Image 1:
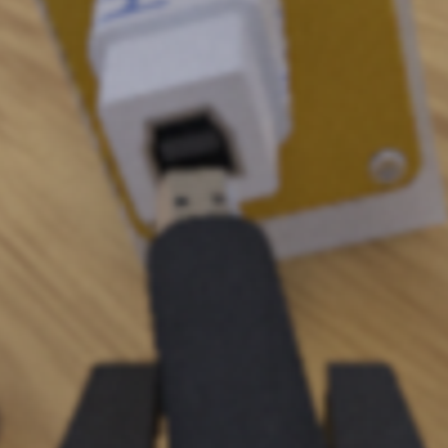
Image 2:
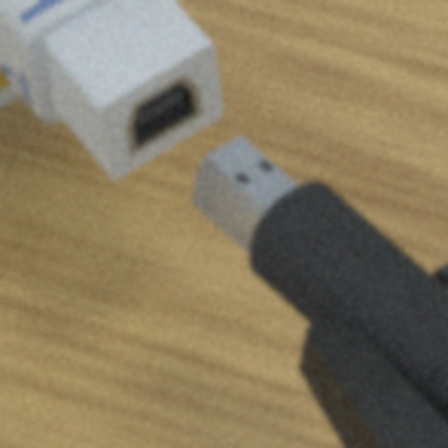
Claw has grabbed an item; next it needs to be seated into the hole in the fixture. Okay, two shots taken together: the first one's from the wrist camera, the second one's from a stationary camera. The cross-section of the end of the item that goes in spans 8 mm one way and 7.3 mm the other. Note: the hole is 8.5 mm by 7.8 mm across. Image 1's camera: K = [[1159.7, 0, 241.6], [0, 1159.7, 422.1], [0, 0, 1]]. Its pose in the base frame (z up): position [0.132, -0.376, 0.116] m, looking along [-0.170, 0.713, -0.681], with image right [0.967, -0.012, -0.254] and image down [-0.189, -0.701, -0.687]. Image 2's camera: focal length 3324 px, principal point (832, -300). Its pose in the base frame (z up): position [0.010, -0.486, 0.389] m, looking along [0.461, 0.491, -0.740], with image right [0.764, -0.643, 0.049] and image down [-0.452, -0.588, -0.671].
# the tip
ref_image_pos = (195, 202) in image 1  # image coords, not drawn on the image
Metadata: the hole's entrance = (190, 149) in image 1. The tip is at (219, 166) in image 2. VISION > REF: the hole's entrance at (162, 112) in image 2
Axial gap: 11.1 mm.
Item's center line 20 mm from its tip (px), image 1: (218, 321)
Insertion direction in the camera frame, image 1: [-0.01, -0.70, 0.71]
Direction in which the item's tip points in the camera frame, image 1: [-0.13, -0.67, 0.73]
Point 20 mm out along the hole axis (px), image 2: (254, 221)
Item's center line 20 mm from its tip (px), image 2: (331, 264)
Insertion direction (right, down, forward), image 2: [-0.64, -0.59, 0.49]
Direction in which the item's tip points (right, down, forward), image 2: [-0.74, -0.52, 0.43]
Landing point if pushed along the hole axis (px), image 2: (168, 106)
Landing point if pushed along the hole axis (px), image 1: (196, 144)
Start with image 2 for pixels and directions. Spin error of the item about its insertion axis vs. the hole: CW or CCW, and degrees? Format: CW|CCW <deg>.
CW 14.7
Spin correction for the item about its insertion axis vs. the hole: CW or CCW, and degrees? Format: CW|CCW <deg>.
CCW 14.7
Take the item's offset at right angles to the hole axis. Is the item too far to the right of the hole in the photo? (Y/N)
Y
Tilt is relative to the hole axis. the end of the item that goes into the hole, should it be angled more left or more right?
right
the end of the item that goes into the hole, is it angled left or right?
left
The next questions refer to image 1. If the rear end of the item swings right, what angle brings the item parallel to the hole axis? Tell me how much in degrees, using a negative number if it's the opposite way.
-6.9
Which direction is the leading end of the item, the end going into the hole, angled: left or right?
left
